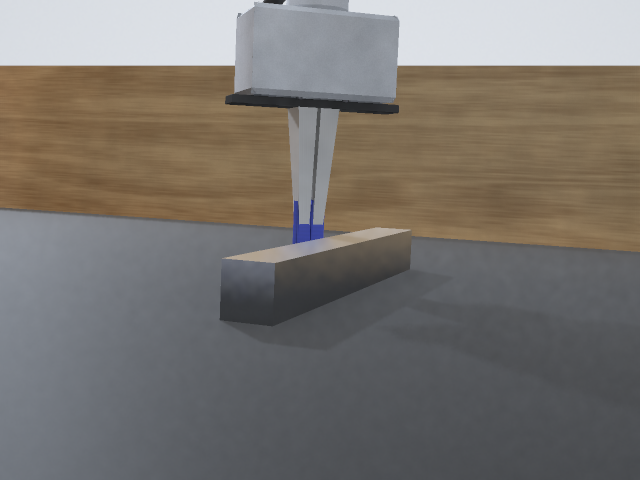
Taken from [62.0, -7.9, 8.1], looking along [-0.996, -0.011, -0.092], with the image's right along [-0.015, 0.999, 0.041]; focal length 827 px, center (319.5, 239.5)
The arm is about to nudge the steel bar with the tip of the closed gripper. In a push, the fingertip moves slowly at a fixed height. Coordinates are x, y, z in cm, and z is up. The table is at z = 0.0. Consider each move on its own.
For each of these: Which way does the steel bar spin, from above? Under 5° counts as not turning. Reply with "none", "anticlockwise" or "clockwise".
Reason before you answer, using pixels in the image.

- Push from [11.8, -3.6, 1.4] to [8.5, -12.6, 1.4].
Center of mass: [337, 264]
Path: [397, 276] to [254, 263]
Looking along the push, its line passes 1.9 cm left of the center of mass.
Pushing on the left turns it clockwise.
Answer: clockwise

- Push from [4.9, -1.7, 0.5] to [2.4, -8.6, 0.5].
Center of mass: [337, 264]
Path: [415, 276] to [317, 268]
Looking along the push, its line passes 5.3 cm right of the center of mass.
Pushing on the right turns it counterclockwise.
Answer: anticlockwise

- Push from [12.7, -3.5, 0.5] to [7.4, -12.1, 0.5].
Center of mass: [337, 264]
Path: [399, 294] to [264, 276]
Looking along the push, its line passes 1.6 cm left of the center of mass.
Pushing on the left turns it clockwise.
Answer: clockwise
